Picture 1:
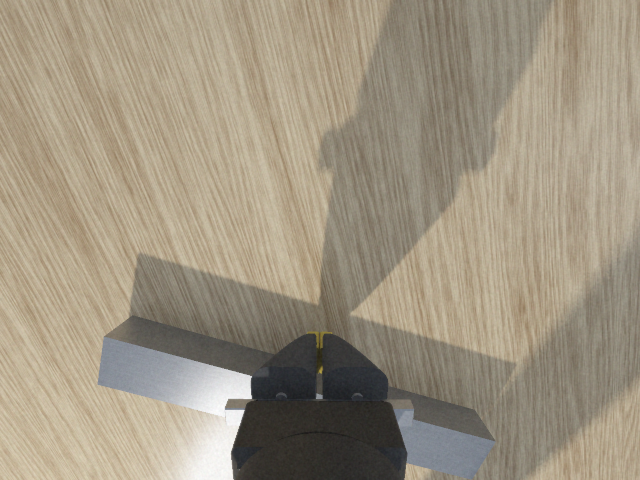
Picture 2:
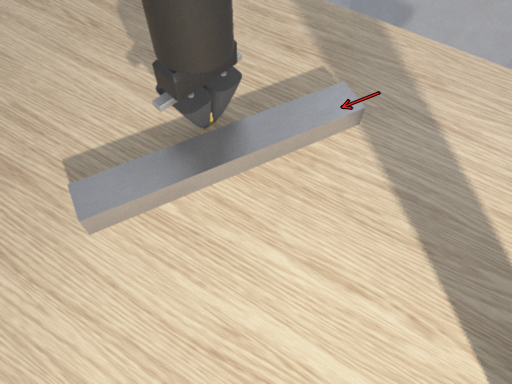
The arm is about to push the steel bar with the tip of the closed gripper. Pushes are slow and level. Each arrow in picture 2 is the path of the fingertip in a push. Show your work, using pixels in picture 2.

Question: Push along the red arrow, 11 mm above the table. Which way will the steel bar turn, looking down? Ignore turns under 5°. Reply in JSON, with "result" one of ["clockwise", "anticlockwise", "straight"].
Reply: Center of mass: (227, 151)
Path: (378, 92) to (342, 107)
The line of the push goes through the center of mass.
That leaves almost no lever to turn it.
Answer: {"result": "straight"}
